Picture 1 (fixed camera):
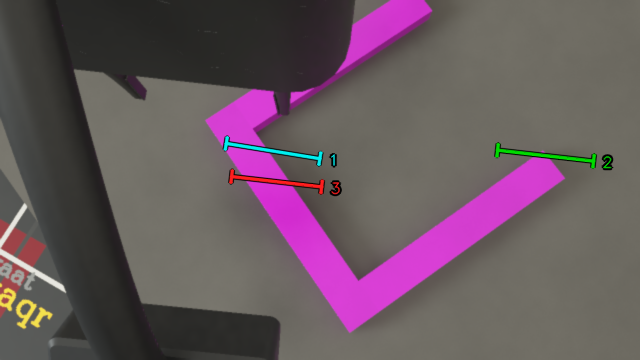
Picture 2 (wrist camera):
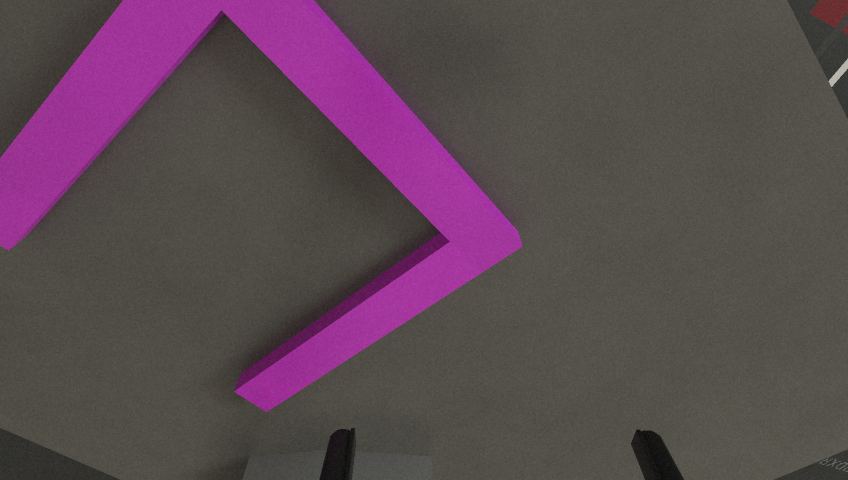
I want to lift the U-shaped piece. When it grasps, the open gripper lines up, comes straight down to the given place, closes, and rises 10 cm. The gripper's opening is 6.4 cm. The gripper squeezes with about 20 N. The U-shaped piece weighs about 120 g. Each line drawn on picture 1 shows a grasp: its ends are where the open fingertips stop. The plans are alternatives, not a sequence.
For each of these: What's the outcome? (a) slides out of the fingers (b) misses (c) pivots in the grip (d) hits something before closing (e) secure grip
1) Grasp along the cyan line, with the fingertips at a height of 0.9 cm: d
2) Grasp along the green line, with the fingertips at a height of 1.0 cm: a
